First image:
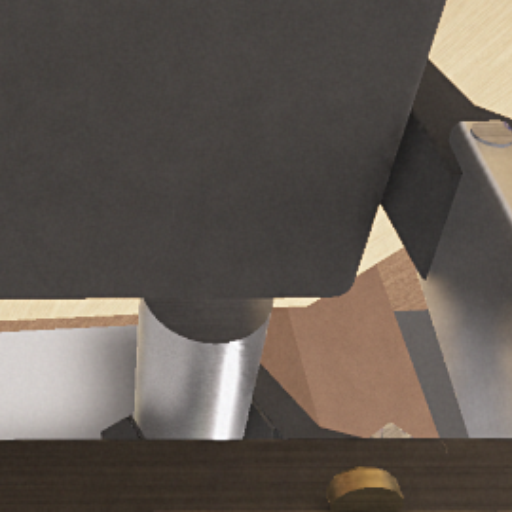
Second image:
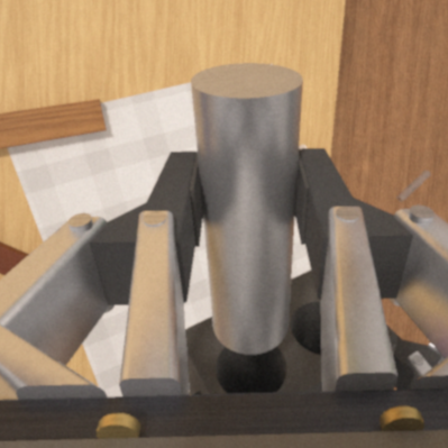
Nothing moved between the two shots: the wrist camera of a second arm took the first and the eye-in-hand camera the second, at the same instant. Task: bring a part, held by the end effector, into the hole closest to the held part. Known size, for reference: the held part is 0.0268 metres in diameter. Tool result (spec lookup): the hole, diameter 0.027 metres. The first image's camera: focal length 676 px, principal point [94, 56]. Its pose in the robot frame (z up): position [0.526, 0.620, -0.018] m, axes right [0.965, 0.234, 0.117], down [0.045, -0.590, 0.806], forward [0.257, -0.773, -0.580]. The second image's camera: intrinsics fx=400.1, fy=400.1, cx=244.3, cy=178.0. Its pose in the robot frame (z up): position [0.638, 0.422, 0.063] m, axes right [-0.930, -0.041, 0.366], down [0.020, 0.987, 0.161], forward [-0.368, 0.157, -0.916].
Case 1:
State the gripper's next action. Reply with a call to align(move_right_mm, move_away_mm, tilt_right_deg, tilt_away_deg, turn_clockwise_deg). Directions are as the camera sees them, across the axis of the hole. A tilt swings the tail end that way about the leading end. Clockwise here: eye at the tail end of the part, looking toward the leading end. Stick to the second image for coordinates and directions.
align(-0.1, -2.3, 0, 0, 0)
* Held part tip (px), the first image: [206, 283]
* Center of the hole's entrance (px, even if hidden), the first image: [225, 209]
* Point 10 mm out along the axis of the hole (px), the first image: [220, 246]
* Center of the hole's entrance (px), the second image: [251, 366]
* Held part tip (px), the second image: [250, 320]
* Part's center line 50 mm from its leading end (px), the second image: [248, 204]
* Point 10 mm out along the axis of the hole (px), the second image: [250, 350]
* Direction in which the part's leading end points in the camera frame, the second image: [0.02, 0.85, 0.52]
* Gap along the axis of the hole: 23.5 mm
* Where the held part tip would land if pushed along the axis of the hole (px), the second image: [251, 361]
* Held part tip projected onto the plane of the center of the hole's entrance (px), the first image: [217, 201]
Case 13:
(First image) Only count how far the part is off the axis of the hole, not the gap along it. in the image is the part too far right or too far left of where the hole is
too far left
